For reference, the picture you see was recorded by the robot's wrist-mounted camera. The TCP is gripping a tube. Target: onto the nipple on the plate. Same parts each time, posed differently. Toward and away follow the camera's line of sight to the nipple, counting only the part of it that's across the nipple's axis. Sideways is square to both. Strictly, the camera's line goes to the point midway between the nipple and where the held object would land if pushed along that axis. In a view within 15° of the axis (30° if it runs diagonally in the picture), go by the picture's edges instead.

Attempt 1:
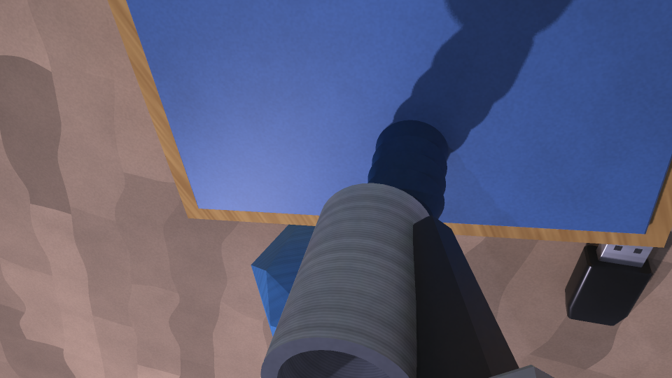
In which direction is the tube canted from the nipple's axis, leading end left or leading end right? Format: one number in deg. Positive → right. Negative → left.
0.7
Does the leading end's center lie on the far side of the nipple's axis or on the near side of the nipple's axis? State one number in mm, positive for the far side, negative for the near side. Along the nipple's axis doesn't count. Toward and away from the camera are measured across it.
-1.6
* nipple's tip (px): (400, 219)
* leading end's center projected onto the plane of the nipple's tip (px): (380, 208)
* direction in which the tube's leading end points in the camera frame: [0.20, -0.56, 0.80]
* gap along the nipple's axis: 6.2 mm

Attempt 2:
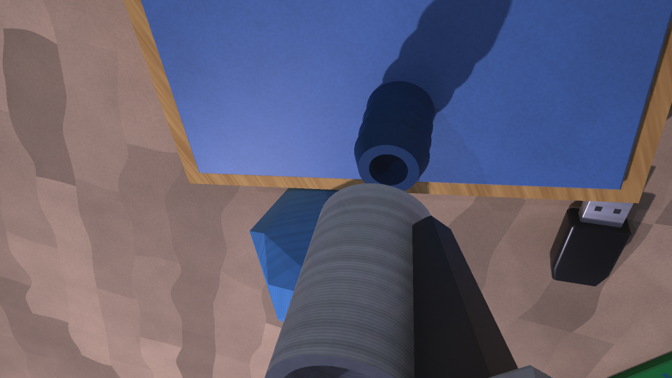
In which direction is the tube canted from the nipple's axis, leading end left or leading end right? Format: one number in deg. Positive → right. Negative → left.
0.4
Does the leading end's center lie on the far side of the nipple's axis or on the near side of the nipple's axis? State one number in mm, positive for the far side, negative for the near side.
-0.2
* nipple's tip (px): (388, 170)
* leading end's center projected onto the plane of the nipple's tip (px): (388, 169)
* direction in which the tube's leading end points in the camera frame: [0.20, -0.63, 0.75]
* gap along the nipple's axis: 17.9 mm

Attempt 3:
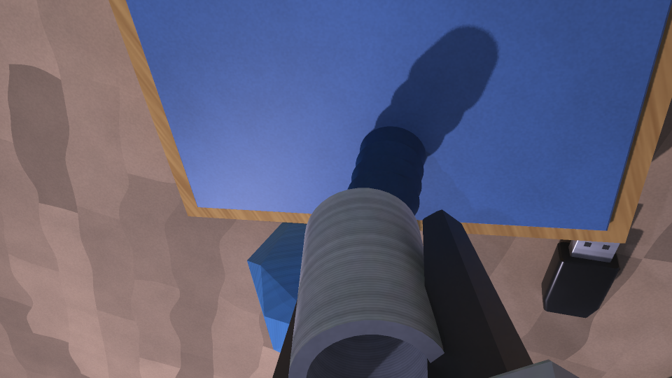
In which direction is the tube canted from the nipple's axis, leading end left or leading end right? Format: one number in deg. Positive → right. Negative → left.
-9.2
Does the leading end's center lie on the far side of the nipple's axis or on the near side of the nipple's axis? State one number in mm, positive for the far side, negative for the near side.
-7.0
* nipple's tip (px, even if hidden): (379, 216)
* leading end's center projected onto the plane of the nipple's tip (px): (373, 189)
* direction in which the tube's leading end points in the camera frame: [0.01, -0.47, 0.88]
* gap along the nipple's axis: 14.5 mm

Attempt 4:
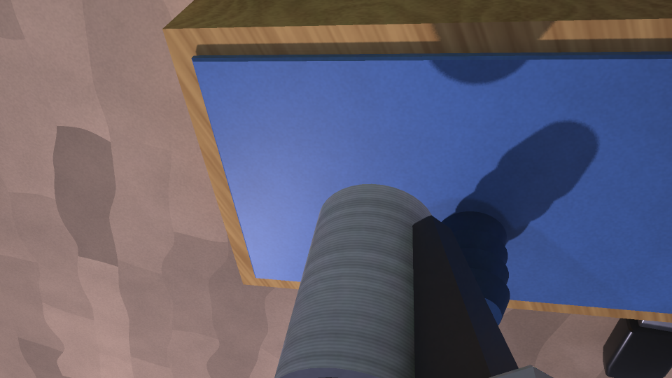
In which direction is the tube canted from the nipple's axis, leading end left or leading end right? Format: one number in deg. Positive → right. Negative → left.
-1.6
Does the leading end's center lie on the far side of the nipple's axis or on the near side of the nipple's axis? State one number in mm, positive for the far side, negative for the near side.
-23.1
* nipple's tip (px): (469, 315)
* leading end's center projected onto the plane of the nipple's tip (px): (377, 223)
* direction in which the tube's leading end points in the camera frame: [0.17, -0.67, 0.72]
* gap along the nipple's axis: 0.8 mm

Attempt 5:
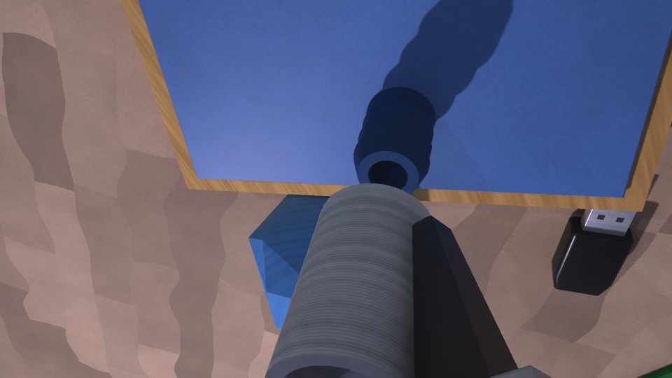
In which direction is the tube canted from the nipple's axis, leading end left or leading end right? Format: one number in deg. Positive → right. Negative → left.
0.0
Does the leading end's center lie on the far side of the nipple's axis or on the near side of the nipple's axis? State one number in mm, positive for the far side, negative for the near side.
0.0
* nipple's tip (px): (387, 176)
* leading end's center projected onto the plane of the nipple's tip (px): (387, 176)
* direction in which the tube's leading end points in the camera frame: [0.20, -0.63, 0.75]
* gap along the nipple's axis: 15.8 mm

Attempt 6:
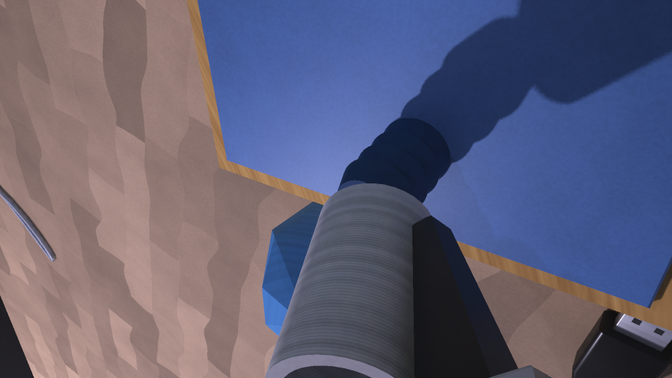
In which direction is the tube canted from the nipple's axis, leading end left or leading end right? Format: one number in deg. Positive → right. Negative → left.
-18.2
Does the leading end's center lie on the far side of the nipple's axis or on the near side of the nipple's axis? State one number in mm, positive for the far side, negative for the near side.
-2.3
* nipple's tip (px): (364, 208)
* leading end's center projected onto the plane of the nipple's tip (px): (386, 216)
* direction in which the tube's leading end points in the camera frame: [0.20, -0.63, 0.75]
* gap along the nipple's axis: 3.9 mm

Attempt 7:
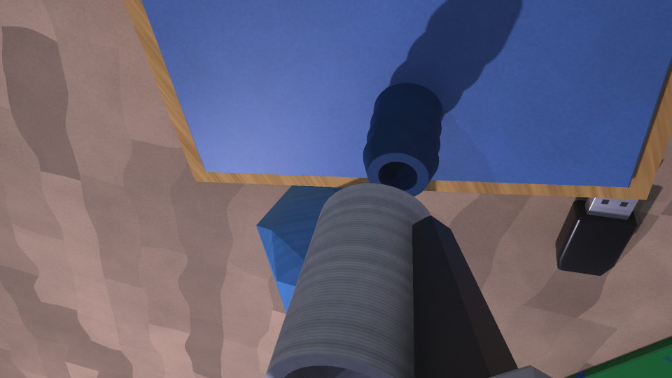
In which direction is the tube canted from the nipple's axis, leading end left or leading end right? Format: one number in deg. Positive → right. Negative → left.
1.2
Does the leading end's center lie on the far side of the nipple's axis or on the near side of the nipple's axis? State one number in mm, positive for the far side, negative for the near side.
-1.8
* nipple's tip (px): (397, 176)
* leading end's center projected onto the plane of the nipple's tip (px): (387, 168)
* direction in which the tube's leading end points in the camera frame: [0.20, -0.63, 0.75]
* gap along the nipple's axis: 17.0 mm

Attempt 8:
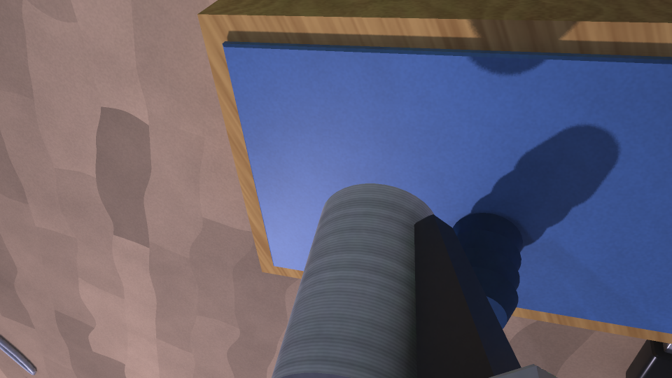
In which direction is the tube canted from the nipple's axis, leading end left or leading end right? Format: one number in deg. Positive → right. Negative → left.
-6.7
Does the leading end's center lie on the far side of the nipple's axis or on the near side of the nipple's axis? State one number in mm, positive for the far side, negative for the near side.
-20.7
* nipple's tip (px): (474, 315)
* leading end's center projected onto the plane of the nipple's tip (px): (383, 213)
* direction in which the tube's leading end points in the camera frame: [0.20, -0.70, 0.68]
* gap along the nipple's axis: 3.3 mm
